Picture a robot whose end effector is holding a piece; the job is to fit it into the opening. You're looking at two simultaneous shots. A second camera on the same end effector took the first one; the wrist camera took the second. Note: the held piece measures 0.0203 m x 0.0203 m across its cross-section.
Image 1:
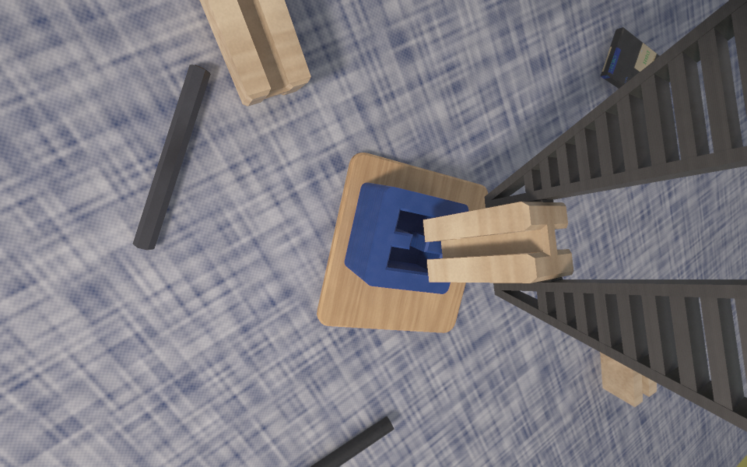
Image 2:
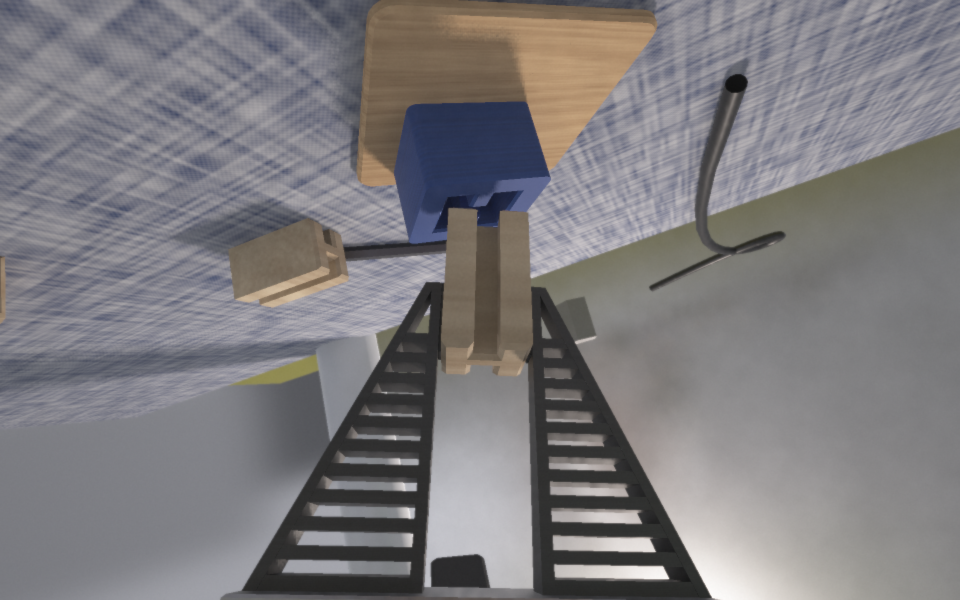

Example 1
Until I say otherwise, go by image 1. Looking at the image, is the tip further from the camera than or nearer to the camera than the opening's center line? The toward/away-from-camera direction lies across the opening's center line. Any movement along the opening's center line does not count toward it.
further
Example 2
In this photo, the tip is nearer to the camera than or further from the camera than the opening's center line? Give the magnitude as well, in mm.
5.3 mm further
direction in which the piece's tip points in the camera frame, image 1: [-0.57, 0.10, 0.81]
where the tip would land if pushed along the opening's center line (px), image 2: (478, 203)
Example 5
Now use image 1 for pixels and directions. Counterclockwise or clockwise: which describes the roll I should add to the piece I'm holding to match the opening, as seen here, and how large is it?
Clockwise, 11.0°.
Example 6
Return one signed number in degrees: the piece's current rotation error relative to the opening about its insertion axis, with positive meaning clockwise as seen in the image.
-11.0
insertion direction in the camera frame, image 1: [-0.39, -0.19, 0.90]
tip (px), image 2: (485, 230)
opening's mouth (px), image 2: (475, 212)
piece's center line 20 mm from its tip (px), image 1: (493, 245)
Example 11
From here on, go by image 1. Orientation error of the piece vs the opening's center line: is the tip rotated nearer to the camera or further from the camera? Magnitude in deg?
5.8° nearer
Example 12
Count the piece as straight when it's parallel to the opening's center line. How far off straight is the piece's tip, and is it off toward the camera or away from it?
5.8°, toward the camera
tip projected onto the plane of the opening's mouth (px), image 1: (432, 244)
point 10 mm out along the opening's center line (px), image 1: (434, 250)
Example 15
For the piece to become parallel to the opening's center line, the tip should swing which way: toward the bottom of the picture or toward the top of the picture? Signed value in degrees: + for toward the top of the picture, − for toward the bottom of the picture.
19.3
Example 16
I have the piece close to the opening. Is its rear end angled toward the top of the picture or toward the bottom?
Top
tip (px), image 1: (445, 249)
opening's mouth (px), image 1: (419, 243)
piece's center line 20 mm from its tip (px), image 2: (484, 294)
